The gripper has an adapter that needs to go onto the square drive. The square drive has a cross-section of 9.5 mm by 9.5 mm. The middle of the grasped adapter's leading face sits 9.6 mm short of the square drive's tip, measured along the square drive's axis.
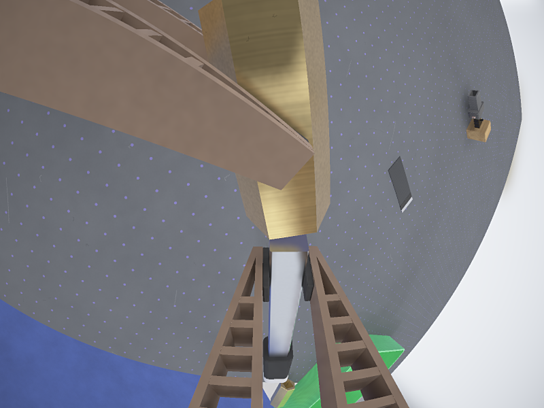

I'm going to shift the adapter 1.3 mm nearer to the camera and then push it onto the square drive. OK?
Not yet. That move goes the wrong way. Tilt the adapter's rear end 8.6° to the right and 3.5° further from the camera, pivoting on its leading end. Twist it 2.4° clockwise, as seen from its rear end. Move the adapter 1.3 mm further from the camera. Then guide it straight on.
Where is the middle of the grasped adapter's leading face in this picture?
(288, 210)
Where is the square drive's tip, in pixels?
(288, 238)
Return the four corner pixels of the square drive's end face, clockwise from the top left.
(269, 226), (304, 225), (309, 251), (269, 252)
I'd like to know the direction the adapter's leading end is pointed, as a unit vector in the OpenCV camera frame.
[0.14, 0.78, 0.61]
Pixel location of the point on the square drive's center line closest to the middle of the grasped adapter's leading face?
(290, 207)
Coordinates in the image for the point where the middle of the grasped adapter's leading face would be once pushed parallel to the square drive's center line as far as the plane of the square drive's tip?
(286, 241)
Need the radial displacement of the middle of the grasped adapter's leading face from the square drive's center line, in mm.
1.4
